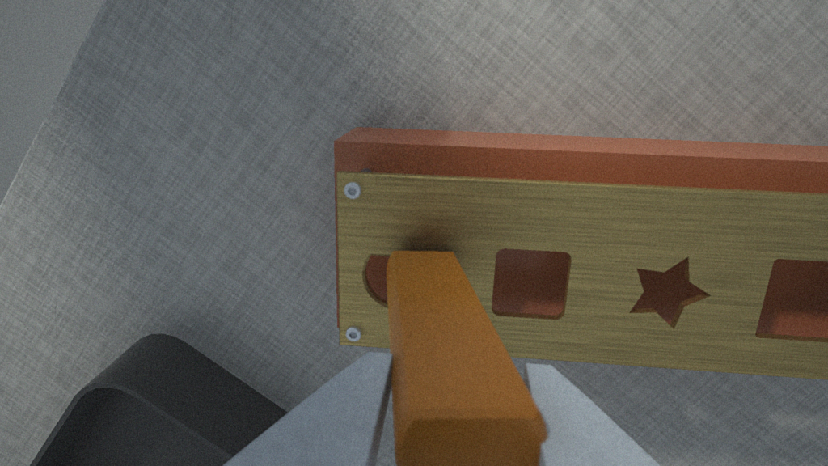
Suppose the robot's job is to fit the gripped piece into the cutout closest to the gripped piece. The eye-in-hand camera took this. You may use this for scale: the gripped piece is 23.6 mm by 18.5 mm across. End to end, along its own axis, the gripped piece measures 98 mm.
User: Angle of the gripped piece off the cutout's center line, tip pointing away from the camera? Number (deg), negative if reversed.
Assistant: +7
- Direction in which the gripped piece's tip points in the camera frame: [-0.06, -0.21, 0.97]
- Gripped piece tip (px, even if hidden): (422, 270)

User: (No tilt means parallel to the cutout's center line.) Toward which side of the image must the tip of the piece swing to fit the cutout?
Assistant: Right

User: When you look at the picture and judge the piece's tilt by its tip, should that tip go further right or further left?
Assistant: The tip should go further right.
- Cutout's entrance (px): (398, 276)

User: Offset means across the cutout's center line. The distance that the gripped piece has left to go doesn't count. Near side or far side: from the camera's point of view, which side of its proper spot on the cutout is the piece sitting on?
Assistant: Near side

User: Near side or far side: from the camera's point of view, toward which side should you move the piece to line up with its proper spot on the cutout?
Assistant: Far side

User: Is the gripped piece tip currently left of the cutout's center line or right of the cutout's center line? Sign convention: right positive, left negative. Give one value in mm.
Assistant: +7.1

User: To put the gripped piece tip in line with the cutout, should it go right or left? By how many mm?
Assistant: Left, 7.1 mm
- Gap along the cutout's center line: 5.3 mm
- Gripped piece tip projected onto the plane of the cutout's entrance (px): (423, 264)
